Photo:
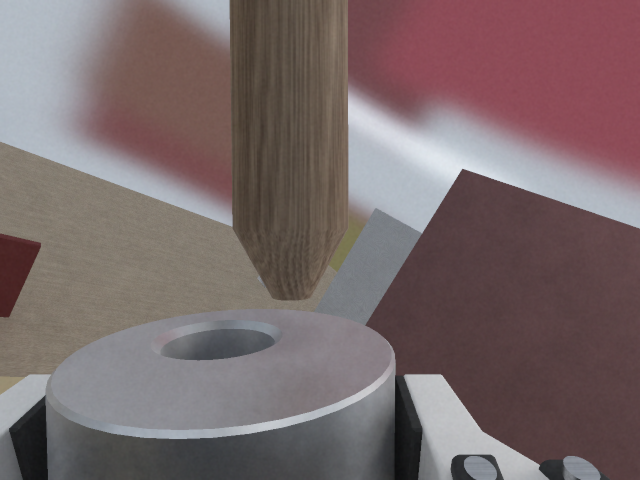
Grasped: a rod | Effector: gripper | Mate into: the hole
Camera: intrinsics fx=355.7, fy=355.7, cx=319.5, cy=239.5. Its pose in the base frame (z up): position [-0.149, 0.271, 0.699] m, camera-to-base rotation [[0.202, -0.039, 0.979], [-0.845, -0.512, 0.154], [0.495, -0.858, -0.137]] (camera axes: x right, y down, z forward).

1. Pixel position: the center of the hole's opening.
(219, 336)

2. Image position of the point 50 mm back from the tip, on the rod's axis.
(290, 75)

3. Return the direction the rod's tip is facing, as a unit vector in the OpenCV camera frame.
[0.01, 1.00, 0.03]

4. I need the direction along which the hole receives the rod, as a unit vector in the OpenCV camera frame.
[0.00, 1.00, 0.04]

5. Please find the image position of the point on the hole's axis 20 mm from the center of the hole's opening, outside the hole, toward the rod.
(218, 256)

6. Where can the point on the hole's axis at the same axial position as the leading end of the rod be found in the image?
(219, 291)

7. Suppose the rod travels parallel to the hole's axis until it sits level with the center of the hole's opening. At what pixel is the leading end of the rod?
(291, 345)

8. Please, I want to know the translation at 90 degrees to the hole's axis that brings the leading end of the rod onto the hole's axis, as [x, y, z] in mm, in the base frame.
[3.0, 16.9, -9.9]

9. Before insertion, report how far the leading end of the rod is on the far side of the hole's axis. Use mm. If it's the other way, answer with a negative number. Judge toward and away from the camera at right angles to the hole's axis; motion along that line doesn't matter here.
-10.2

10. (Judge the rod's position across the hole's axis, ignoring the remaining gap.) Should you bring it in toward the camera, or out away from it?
Out away from it

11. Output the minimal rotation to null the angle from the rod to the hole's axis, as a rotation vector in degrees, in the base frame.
[0, 0, 0]

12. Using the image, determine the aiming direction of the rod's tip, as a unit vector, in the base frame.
[-0.01, -0.51, -0.86]

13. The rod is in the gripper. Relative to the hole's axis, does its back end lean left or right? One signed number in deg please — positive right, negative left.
0

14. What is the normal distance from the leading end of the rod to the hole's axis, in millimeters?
19.8 mm
